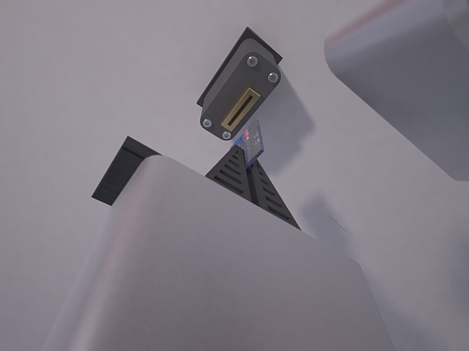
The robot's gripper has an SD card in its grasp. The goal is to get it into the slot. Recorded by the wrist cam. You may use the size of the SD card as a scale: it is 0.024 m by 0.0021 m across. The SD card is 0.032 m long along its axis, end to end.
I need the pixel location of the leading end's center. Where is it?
[243, 134]

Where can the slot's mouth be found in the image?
[239, 111]

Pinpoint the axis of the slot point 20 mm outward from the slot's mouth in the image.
[240, 126]

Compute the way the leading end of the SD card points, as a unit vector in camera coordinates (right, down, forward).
[-0.01, -0.61, 0.79]

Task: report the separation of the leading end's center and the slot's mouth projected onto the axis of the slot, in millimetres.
21

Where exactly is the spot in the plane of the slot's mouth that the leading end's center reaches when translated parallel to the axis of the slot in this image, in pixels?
[242, 117]

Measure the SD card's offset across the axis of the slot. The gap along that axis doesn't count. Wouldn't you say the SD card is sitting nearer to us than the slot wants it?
No

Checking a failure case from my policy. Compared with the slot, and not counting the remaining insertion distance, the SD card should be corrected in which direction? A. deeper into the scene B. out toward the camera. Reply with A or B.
B

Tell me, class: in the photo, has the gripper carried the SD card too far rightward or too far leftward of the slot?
It has carried it too far rightward.

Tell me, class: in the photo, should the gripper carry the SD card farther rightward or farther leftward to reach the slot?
It should carry it farther leftward.
